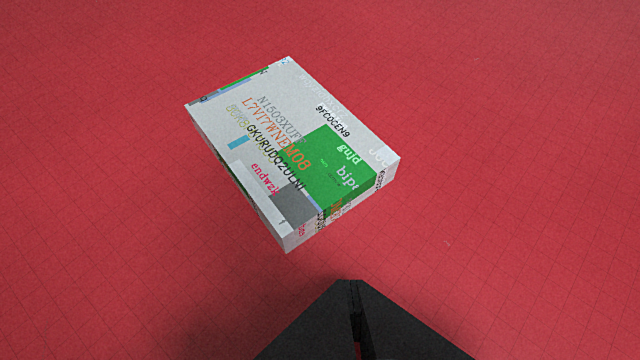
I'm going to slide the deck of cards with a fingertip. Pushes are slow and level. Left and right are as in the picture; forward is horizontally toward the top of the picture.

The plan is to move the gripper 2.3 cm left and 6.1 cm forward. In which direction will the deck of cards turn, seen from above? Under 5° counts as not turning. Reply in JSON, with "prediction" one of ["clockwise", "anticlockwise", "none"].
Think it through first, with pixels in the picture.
The push goes from (349, 291) to (295, 162).
In the picture, it goes mostly up.
The center of mass is at (287, 141).
The push's line passes through the center of mass.
Pushing up, through the center of mass, slides it with almost no turn.
Answer: {"prediction": "none"}
